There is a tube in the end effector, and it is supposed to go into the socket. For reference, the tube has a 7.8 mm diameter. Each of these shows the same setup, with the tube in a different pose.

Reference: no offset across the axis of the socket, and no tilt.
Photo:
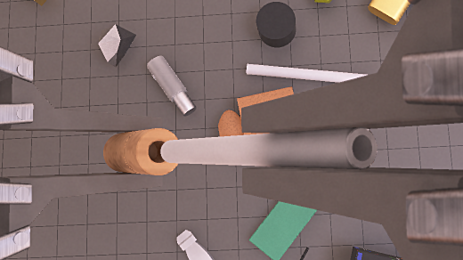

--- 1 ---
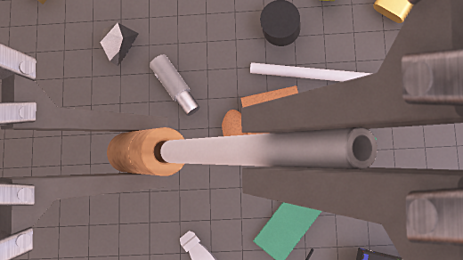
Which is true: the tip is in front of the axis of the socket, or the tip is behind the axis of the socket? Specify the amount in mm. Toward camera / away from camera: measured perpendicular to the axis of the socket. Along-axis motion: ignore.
0 mm

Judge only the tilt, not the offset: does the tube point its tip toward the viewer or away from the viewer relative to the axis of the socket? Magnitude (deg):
0 degrees

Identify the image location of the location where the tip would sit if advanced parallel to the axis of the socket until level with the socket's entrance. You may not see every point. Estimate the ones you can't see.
(165, 151)

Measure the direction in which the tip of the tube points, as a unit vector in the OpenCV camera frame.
[-0.54, 0.06, 0.84]

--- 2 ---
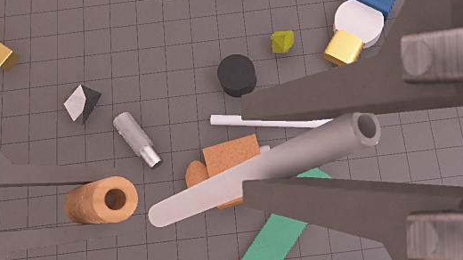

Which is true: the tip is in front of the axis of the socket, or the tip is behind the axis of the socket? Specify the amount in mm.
4 mm behind

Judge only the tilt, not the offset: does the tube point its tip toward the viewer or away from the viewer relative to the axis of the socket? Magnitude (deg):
3 degrees toward

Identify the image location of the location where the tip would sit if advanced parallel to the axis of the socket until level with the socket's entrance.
(129, 217)

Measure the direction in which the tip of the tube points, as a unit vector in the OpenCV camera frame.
[-0.58, 0.31, 0.75]

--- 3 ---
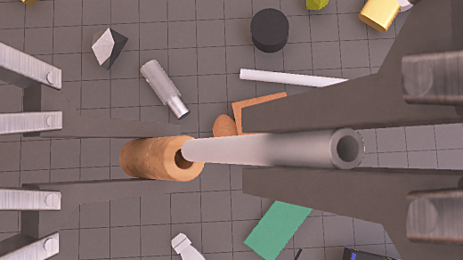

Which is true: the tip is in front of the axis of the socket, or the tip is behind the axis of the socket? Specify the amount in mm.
3 mm in front

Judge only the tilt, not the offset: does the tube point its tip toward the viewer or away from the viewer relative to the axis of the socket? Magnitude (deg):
10 degrees away

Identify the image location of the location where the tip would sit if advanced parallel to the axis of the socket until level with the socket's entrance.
(177, 150)

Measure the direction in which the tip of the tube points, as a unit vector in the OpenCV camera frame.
[-0.44, 0.05, 0.90]

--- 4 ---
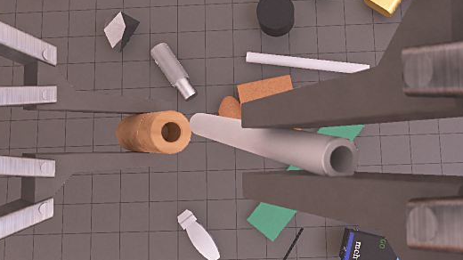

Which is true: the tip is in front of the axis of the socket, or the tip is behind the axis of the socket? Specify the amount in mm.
0 mm

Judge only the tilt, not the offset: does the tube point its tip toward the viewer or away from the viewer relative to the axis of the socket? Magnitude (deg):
10 degrees away

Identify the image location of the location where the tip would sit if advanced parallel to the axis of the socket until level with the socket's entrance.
(171, 125)

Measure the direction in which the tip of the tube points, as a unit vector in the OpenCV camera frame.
[-0.40, -0.06, 0.91]
